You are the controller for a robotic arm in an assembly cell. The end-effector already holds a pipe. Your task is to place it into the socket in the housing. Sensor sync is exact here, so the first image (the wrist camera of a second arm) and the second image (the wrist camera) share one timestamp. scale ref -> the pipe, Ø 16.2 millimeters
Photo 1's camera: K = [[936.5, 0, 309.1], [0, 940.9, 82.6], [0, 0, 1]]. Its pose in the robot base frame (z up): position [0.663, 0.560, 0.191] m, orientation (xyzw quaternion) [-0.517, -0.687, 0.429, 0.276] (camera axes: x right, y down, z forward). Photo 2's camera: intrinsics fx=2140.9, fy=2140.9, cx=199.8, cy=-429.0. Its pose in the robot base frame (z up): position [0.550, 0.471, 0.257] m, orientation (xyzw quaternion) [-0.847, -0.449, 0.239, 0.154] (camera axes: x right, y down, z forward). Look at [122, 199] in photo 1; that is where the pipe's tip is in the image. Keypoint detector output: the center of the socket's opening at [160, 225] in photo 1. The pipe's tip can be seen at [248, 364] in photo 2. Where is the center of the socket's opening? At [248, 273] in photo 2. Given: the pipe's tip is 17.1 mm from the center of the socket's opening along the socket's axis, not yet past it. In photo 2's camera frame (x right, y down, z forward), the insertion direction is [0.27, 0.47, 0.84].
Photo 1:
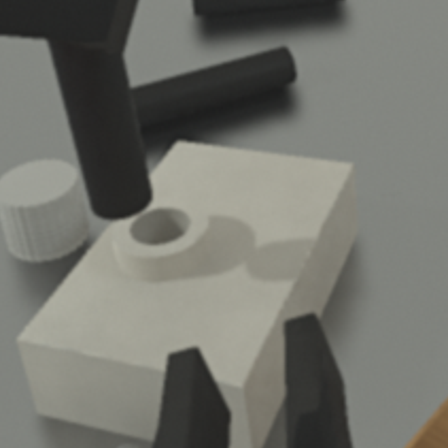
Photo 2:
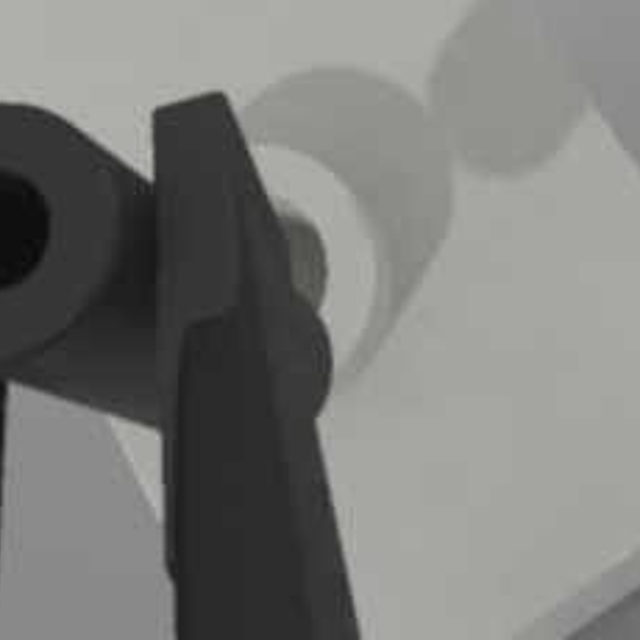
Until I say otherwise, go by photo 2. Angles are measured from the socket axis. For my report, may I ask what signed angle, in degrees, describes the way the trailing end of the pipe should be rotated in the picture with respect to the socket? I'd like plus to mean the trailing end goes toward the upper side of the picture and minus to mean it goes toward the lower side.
+3°
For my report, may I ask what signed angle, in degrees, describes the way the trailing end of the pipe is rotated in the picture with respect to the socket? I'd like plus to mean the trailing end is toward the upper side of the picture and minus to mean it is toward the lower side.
-3°
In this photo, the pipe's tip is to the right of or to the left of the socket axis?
right
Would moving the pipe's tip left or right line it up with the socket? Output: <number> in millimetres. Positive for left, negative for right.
4.2
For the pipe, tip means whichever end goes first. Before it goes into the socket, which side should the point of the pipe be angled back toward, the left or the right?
It should be angled back toward the right.
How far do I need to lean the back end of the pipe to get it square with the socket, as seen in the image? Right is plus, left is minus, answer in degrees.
-2°
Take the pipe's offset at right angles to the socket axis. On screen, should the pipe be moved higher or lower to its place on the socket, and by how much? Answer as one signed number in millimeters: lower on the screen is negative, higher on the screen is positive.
+11.7 mm
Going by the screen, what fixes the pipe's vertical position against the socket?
Bring it higher
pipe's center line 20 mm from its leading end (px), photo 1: [106, 136]
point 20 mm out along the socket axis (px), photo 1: [149, 165]
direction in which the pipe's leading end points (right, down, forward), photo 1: [0.08, 0.84, 0.53]
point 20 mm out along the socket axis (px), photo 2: [196, 231]
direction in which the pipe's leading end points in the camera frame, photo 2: [0.23, 0.43, 0.87]
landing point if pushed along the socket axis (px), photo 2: [290, 392]
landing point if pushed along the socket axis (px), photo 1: [132, 252]
